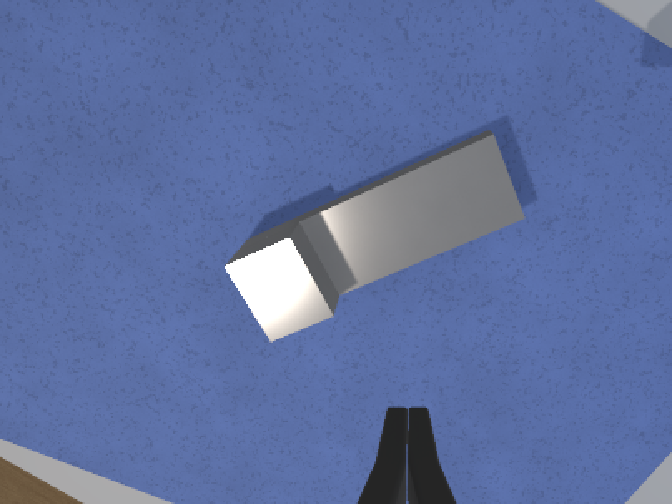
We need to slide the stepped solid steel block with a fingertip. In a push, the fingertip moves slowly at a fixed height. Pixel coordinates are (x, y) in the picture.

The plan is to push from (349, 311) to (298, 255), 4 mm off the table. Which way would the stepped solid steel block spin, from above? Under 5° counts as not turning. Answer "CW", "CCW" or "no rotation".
CW
